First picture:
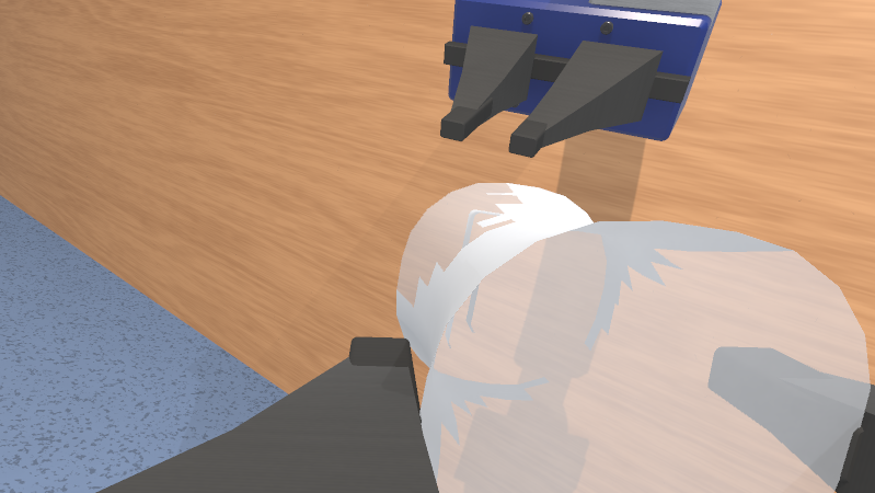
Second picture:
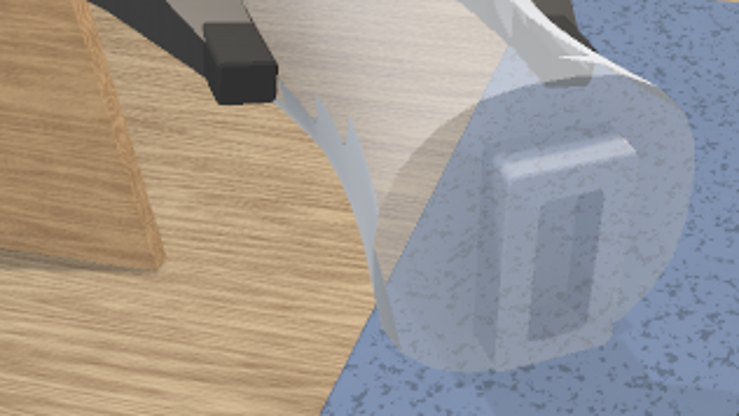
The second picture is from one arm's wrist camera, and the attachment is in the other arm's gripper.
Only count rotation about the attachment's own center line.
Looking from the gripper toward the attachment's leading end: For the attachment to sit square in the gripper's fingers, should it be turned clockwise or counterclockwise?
Counterclockwise
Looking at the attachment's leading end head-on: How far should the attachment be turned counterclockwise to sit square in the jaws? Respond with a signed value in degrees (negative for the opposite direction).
-7
